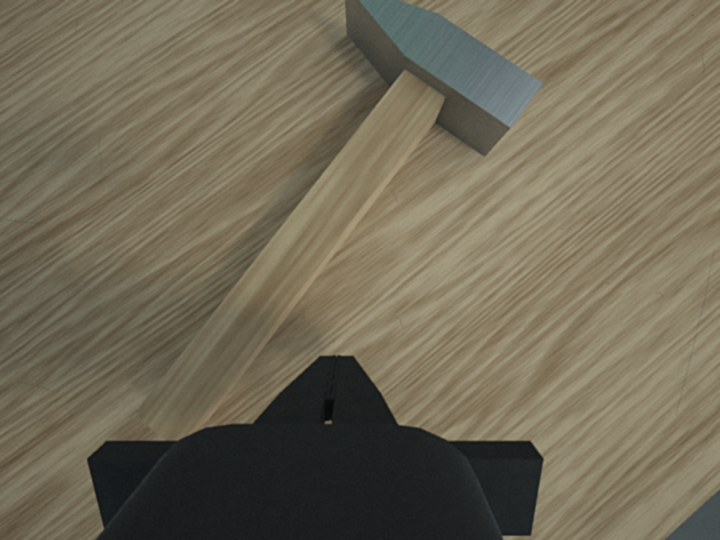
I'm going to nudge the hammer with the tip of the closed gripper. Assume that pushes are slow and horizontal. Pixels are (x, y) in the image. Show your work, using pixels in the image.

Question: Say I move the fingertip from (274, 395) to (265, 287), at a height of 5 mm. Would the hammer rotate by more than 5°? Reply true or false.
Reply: Center of mass: (427, 96)
Looking along the push, its line passes 87 mm left of the center of mass.
Pushing on the left turns it clockwise.
Answer: true
